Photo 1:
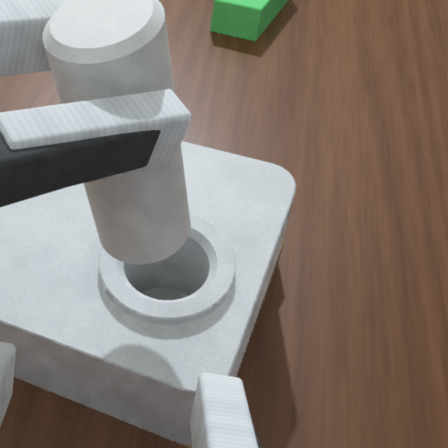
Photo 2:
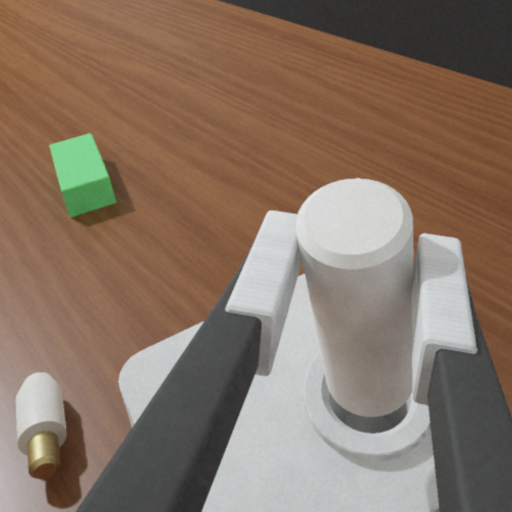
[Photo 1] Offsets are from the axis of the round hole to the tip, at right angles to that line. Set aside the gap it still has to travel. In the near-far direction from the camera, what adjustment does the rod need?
Move it farther from the camera.
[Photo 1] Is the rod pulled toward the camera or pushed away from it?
pulled
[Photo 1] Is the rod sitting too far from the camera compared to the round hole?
No
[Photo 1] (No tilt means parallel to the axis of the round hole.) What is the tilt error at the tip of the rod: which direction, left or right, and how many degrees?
Right, 8°
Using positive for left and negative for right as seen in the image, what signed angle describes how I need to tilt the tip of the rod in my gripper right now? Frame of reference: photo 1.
8°
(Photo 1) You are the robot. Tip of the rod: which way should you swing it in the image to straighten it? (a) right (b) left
b
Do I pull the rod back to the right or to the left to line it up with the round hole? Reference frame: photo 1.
right
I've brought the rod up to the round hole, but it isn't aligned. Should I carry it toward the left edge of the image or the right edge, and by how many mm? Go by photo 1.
The right edge, 6 mm
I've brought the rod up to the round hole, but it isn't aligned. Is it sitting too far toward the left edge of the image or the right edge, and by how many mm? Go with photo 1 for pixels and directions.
The left edge, 6 mm
